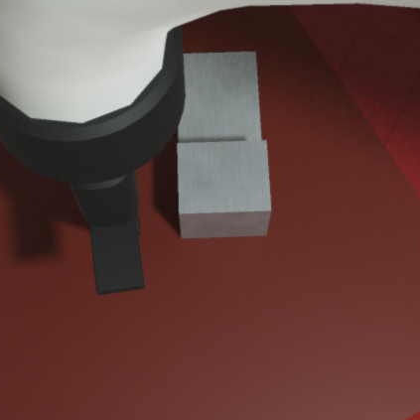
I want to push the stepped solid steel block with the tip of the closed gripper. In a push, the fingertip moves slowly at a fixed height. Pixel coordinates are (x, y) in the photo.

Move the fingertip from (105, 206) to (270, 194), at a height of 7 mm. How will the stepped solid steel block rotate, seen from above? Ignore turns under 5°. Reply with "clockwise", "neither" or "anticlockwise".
anticlockwise
